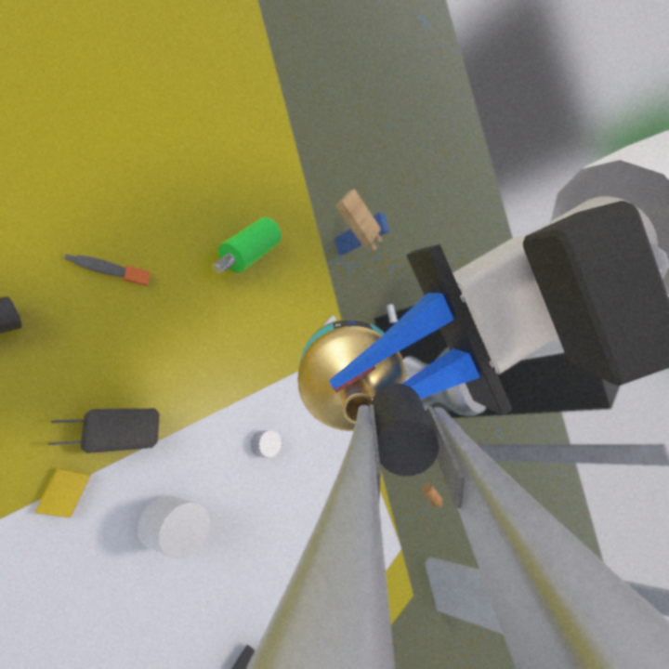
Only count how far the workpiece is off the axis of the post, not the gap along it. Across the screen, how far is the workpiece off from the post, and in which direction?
14.5 mm to the right

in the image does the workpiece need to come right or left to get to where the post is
left

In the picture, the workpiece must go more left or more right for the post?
More left

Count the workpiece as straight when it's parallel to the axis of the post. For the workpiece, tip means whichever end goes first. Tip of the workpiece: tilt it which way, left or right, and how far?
6° to the left

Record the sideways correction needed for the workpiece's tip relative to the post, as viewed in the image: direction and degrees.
Left, 6°
